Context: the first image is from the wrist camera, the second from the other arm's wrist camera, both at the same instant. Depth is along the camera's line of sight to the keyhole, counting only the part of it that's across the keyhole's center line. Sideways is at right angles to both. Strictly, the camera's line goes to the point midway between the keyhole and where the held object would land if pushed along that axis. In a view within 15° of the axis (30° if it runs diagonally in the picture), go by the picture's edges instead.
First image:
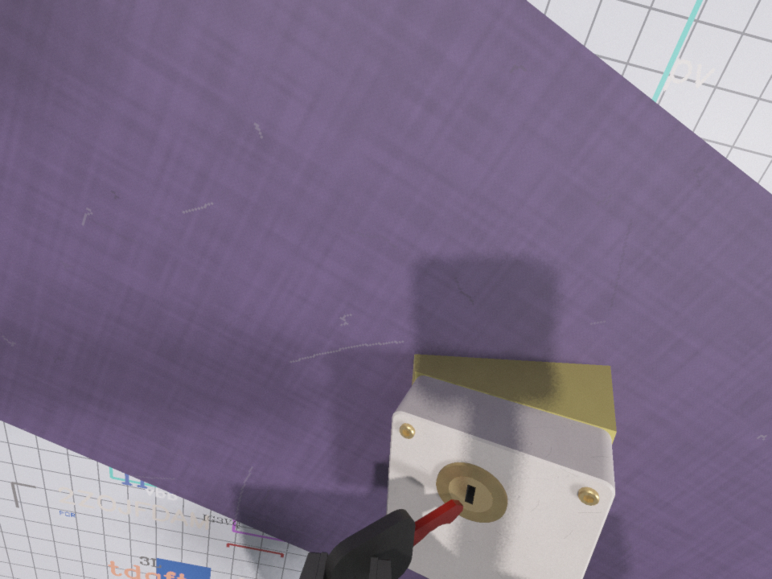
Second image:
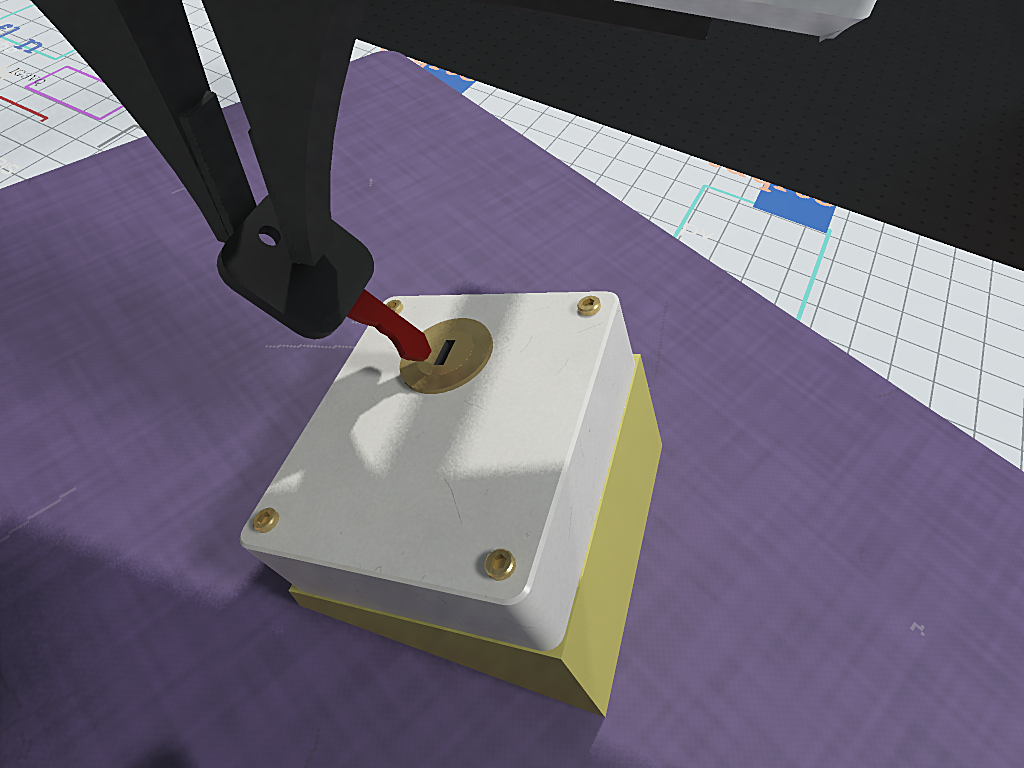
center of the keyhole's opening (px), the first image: (470, 494)
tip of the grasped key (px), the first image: (460, 505)
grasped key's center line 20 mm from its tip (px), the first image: (404, 541)
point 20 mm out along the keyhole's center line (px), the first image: (450, 557)
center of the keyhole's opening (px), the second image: (444, 352)
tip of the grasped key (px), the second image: (427, 356)
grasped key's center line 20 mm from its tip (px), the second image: (345, 296)
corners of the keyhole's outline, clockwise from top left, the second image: (445, 340), (455, 340), (443, 365), (433, 364)
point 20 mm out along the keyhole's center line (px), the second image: (403, 280)
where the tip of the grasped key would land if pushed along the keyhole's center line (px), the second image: (431, 363)
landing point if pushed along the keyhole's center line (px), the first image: (462, 499)

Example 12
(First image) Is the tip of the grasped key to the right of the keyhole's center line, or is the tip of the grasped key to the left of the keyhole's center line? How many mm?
1.6 mm left

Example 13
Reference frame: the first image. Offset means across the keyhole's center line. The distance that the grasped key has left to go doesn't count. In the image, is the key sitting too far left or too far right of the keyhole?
Left

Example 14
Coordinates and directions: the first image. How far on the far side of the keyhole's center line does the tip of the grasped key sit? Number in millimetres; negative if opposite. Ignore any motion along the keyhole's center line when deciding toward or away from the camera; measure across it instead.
3.3

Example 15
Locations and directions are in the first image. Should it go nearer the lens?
Yes

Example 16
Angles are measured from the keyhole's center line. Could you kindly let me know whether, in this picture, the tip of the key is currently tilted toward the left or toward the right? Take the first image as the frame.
The tip is tilted toward the right.

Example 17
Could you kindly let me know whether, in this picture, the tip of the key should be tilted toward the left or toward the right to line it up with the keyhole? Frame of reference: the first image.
The tip should be tilted toward the left.

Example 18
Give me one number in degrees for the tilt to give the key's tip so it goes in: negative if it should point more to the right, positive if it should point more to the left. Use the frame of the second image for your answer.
+23°

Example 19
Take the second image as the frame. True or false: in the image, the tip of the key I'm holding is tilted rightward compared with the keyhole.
True
